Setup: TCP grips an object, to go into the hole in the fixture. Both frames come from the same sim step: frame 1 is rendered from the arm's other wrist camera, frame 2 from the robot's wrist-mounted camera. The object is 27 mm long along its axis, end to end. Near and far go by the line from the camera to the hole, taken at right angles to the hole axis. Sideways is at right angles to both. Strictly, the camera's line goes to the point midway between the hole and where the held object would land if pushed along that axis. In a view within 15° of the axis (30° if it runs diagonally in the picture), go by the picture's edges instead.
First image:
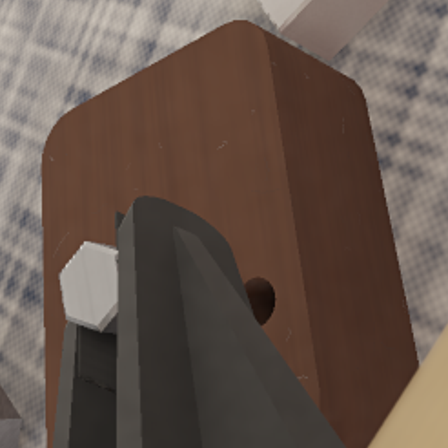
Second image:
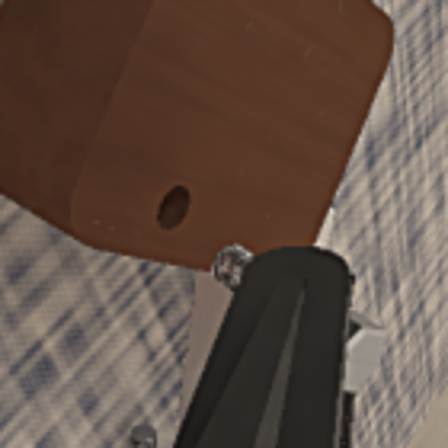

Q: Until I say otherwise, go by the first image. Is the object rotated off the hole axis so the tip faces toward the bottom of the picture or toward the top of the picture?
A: up

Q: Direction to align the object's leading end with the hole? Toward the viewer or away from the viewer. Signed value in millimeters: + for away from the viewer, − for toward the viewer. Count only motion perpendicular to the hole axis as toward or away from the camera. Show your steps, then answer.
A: The first image: tip at (208, 300), hole at (255, 302)
The second image: tip at (227, 262), hole at (174, 208)
Let g be the gap along the axis, d the offset away from the first image's camera, and s the offset downward in the first image
s ≈ 1.8 mm
In the first image it looks 6.0 mm out along the axis: 0.65 g + 0.76 d - 0.01 s = 6.0
In the second image it looks 3.5 mm across the axis (down is positive): -0.92 d - 0.39 s = 3.5
Solving: g = 14.6 mm, d = -4.6 mm
Answer: 4.6

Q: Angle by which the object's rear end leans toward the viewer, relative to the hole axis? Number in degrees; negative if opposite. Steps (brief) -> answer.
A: Tip at (208, 300)
20 mm back along its center line: (122, 289)
If it were straight, that would be at (102, 267)
The difference has a component of 22.7 px toward the viewer
At about 5.49 px/mm, that's 22.7 / 5.49 = 4.1 mm
Its rear end leans asin(4.1 / 20) = 12° that way, so its tip points away from the viewer
Answer: 12

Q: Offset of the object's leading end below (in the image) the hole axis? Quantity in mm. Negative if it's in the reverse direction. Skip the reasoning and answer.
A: 1.8
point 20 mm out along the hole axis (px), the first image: (161, 271)
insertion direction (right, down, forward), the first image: [0.71, 0.36, 0.61]
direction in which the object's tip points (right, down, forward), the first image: [0.59, 0.26, 0.77]
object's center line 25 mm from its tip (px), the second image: (351, 357)
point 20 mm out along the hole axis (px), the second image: (280, 260)
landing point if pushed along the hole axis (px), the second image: (151, 223)
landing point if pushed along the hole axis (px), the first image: (275, 322)

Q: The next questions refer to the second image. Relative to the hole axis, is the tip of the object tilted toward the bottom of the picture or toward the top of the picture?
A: up
